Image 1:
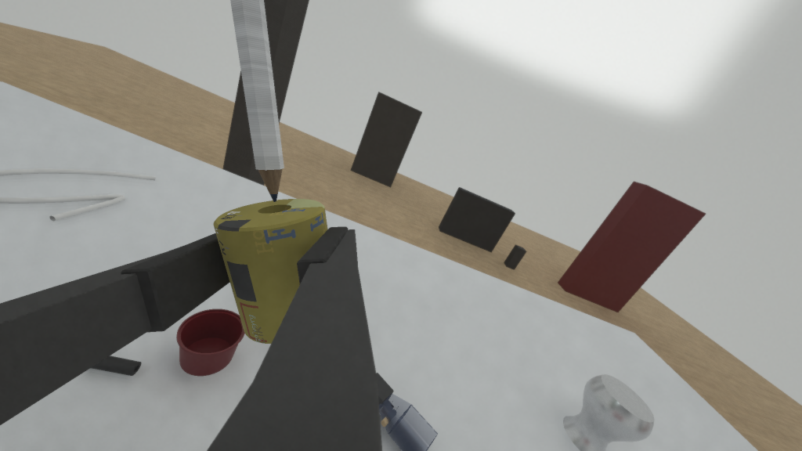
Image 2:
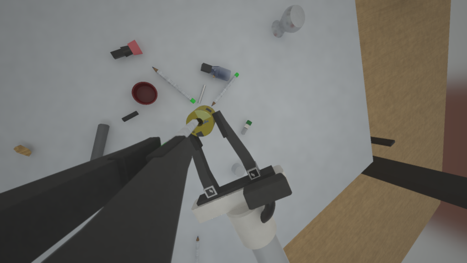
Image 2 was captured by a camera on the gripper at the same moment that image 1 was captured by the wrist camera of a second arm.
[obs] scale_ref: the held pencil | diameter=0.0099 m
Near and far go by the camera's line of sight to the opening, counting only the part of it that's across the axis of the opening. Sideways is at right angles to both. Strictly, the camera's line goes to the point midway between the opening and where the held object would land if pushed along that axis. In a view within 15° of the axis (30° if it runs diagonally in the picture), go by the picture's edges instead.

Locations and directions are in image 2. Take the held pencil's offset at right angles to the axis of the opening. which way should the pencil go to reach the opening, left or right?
right
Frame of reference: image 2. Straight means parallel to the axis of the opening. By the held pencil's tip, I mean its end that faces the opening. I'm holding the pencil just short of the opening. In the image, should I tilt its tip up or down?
Up
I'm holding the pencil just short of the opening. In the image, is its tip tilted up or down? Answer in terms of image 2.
Down
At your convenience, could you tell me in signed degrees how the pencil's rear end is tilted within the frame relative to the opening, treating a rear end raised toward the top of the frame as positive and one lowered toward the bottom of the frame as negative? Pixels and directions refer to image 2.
+3°
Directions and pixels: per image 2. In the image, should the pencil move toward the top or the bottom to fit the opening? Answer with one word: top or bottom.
bottom
